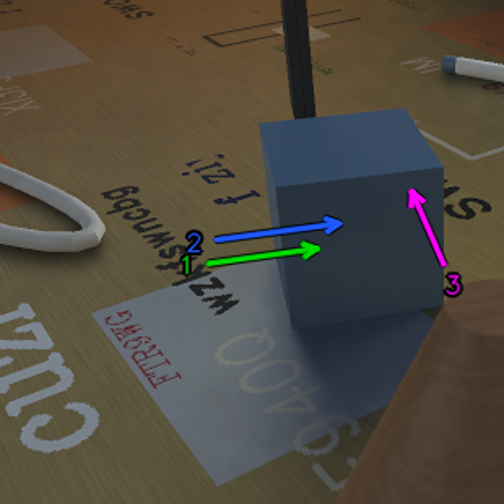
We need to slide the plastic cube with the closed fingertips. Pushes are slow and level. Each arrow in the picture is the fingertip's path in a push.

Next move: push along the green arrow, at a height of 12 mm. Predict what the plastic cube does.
It slides along with almost no turn.

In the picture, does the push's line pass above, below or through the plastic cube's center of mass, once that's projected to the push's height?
Through it

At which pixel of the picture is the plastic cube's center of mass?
(350, 213)

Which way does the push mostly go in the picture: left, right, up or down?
right

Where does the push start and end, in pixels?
From (208, 263) to (316, 248)
